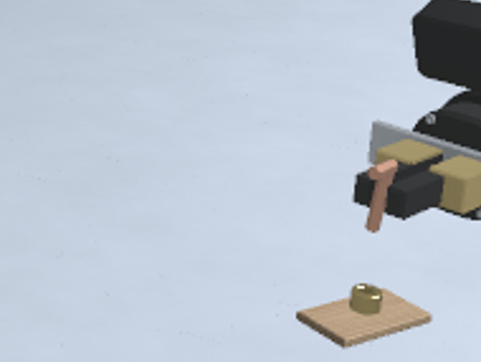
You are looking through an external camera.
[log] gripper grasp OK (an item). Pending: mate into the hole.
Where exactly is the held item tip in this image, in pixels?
(371, 229)
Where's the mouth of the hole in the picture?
(367, 290)
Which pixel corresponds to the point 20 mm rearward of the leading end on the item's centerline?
(382, 190)
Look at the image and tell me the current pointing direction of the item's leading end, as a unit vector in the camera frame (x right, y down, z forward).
[-0.18, 0.91, 0.38]
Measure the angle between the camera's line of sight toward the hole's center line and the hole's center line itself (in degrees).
66
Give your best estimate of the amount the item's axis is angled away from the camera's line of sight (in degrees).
62
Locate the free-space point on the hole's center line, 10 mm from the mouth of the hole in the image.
(369, 269)
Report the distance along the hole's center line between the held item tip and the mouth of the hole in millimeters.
32.2 mm
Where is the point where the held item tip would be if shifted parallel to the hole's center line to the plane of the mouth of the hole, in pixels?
(363, 295)
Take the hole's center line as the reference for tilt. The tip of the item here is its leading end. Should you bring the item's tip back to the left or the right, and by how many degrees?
The right, 7°
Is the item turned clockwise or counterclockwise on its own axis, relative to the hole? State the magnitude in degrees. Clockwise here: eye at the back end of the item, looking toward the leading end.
Unclear from this view: probably between 24 deg clockwise and 55 deg counterclockwise. A closer look or another angle would help.
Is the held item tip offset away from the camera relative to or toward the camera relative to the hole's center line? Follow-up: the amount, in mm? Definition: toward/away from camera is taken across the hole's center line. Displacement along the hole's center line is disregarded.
Hard to tell from this view: probably between 9.0 mm toward and 3.0 mm away. A closer look or another angle would help.
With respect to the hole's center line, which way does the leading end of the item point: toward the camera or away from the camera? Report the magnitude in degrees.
7 deg away
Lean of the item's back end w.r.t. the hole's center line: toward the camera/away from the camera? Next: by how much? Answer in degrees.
7 deg toward
